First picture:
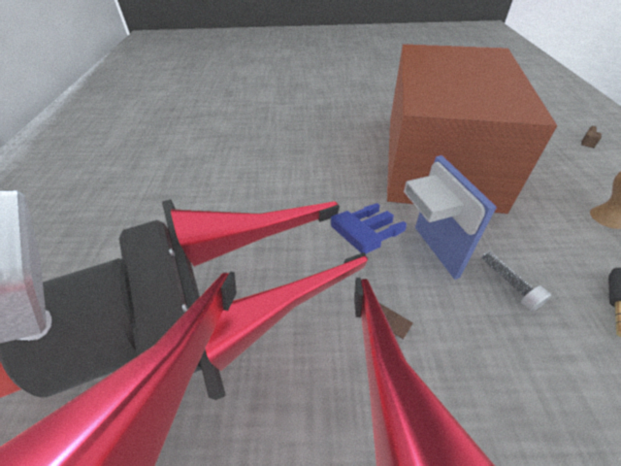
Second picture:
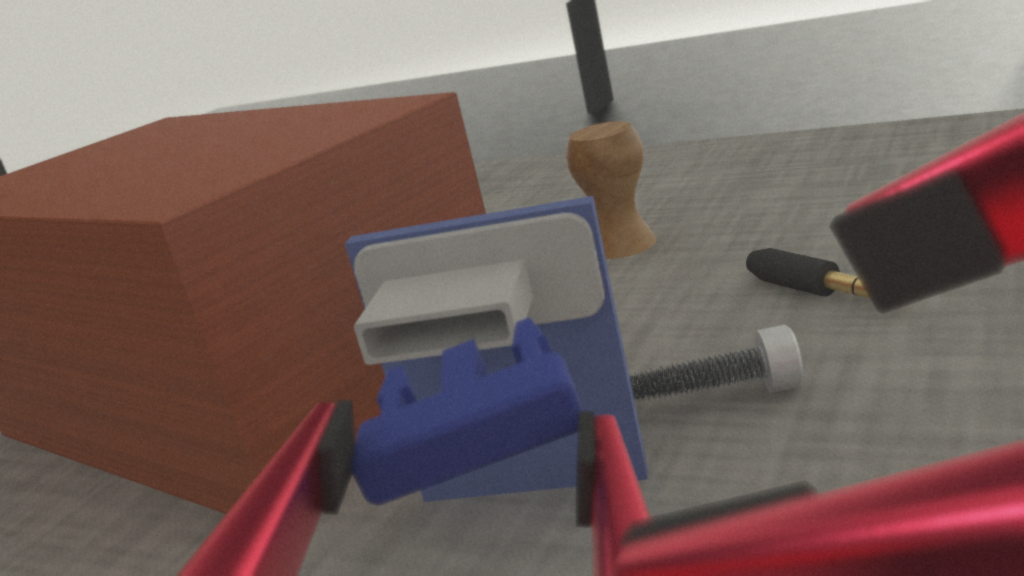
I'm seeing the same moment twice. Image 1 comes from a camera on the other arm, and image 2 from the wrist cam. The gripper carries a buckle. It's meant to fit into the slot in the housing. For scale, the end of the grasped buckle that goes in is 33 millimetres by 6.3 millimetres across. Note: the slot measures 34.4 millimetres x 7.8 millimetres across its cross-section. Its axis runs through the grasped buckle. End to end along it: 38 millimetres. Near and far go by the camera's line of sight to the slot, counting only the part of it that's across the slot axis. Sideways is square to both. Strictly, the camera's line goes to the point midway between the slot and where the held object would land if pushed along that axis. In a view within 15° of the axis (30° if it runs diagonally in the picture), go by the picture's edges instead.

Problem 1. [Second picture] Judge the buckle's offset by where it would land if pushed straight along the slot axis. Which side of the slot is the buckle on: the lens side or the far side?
the lens side
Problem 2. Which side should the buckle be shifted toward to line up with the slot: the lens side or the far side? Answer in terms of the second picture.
the far side
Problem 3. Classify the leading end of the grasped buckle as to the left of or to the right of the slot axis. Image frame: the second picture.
right
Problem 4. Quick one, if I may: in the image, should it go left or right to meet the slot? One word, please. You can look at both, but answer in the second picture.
left
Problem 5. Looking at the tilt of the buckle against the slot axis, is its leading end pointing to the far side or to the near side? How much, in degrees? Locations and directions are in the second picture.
10.9° to the far side
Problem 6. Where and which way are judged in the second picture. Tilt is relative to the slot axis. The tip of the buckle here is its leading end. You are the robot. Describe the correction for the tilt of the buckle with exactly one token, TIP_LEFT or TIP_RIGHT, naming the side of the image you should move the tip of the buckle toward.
TIP_RIGHT
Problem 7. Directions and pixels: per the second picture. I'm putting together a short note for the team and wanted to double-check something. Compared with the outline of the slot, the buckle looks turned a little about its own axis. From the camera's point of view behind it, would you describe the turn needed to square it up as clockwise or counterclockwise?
Clockwise
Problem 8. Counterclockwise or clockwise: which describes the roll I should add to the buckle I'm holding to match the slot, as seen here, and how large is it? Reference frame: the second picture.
Clockwise, 8.2°.
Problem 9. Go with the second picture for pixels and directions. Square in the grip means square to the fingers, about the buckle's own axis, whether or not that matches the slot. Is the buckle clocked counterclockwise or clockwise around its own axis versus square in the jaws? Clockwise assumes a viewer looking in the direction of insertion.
counterclockwise
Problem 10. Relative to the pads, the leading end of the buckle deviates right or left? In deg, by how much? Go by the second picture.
7.1° left
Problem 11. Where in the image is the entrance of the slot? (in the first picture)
[417, 201]
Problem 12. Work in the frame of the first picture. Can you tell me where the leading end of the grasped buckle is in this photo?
[390, 216]
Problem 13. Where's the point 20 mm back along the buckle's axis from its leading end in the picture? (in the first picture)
[367, 226]
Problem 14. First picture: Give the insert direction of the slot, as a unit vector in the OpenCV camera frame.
[0.95, -0.24, 0.20]
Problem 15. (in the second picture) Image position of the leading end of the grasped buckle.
[464, 358]
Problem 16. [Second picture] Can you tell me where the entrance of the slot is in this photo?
[435, 334]
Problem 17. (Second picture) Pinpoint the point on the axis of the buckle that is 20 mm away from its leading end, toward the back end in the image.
[465, 400]
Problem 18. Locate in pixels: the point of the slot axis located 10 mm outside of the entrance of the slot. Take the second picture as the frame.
[425, 354]
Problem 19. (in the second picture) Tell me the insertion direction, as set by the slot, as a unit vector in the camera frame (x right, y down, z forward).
[0.15, -0.40, 0.91]
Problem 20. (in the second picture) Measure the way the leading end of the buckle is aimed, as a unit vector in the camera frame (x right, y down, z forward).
[-0.06, -0.29, 0.95]
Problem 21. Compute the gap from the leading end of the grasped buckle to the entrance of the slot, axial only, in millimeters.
31.9
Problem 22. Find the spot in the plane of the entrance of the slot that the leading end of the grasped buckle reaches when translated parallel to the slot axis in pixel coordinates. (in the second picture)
[491, 291]
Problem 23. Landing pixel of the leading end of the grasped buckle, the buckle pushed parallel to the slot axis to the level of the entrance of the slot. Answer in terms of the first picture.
[431, 206]
